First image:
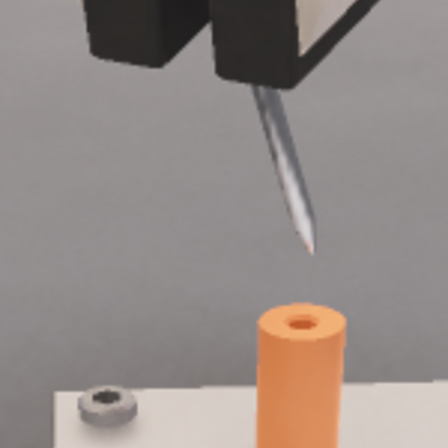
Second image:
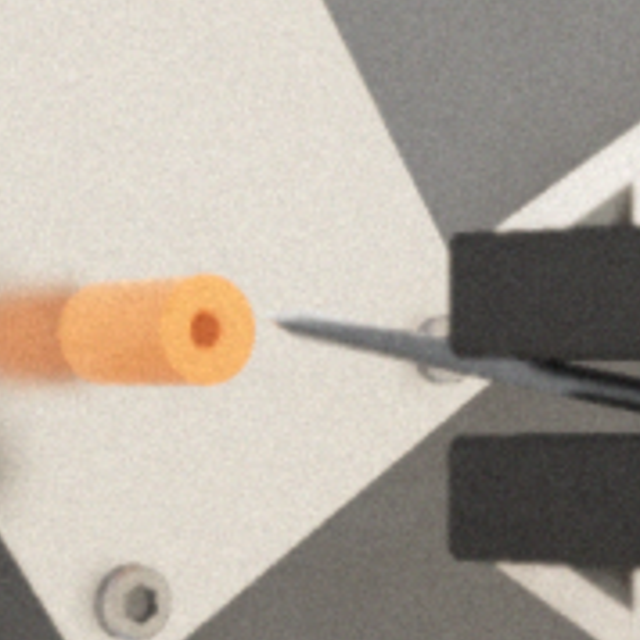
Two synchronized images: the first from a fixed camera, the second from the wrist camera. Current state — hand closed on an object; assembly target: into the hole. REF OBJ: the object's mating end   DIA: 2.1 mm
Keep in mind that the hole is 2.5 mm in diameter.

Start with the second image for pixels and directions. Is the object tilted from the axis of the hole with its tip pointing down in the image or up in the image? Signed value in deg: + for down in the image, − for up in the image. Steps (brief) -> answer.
Tip at (265, 316)
20 mm back along its center line: (510, 368)
If it were straight, that would be at (455, 307)
The difference has a component of 63.3 px down in the image
At about 16.3 px/mm, that's 63.3 / 16.3 = 3.9 mm
Its back end leans asin(3.9 / 20) = 11° that way, so its tip points up in the image
Answer: -11
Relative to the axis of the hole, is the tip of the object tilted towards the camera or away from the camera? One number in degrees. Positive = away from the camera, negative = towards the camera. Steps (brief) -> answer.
Tip at (265, 316)
20 mm back along its center line: (510, 368)
If it were straight, that would be at (455, 307)
The difference has a component of 63.1 px away from the camera
At about 12.6 px/mm, that's 63.1 / 12.6 = 5.0 mm
Its back end leans asin(5.0 / 20) = 14° that way, so its tip points towards the camera
Answer: -14
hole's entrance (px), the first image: (302, 321)
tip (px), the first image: (312, 252)
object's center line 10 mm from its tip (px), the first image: (284, 154)
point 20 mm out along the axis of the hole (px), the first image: (311, 105)
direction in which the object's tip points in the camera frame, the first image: [0.35, 0.71, 0.61]
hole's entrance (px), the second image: (208, 329)
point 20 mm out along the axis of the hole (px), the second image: (386, 322)
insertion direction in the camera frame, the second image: [-0.68, 0.00, 0.73]
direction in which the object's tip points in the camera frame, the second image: [-0.84, -0.18, 0.52]
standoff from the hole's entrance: 6.8 mm
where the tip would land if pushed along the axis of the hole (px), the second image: (208, 318)
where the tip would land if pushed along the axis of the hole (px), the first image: (309, 323)
